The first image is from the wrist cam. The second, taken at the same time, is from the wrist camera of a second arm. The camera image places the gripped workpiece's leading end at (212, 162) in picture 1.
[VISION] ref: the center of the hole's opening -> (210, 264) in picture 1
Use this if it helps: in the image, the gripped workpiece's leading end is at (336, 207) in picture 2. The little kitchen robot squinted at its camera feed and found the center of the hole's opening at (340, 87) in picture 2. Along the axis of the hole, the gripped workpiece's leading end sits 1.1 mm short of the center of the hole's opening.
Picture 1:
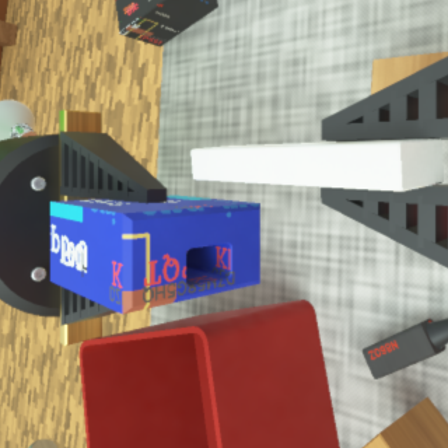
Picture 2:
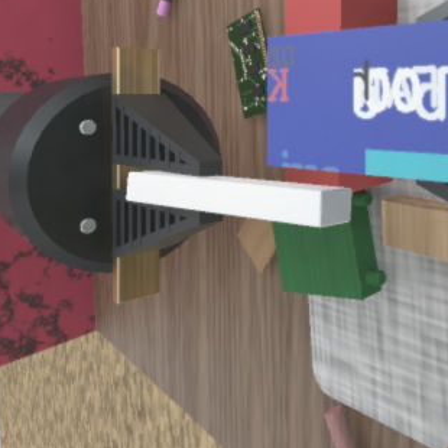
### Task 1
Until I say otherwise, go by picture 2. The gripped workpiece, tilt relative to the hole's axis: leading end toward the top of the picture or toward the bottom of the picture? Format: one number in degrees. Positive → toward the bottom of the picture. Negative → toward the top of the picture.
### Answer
-0.6
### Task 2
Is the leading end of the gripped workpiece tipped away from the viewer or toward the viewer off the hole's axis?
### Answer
away
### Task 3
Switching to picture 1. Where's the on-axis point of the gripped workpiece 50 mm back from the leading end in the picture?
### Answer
(340, 163)
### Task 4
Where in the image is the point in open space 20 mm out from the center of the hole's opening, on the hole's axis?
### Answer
(256, 275)
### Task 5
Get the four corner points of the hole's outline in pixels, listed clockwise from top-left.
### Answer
(187, 249), (231, 243), (231, 277), (187, 286)
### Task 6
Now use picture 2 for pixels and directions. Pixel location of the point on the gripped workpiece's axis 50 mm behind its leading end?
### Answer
(192, 190)
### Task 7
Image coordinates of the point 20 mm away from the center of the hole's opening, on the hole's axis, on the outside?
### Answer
(280, 88)
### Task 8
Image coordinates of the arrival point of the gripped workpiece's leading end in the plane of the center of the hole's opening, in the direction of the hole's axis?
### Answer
(340, 207)
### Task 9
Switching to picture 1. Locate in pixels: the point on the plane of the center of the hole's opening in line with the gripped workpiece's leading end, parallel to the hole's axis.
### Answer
(210, 162)
